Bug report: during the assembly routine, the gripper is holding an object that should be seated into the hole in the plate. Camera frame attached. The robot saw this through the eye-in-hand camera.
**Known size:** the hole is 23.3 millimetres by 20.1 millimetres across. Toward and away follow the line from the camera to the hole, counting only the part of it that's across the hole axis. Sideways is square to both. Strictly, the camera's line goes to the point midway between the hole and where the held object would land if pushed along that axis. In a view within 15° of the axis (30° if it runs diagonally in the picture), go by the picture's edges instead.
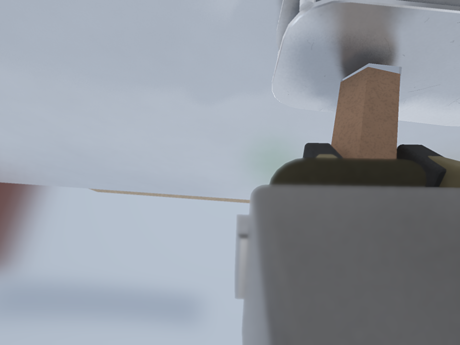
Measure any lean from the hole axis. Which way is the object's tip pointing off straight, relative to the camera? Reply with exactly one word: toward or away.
away
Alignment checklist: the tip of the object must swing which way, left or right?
left
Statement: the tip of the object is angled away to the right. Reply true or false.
true
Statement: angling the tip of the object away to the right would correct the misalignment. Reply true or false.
false
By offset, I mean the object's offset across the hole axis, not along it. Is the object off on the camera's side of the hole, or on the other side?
the camera's side
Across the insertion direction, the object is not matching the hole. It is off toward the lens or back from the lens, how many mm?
Toward the lens, 4.7 mm.
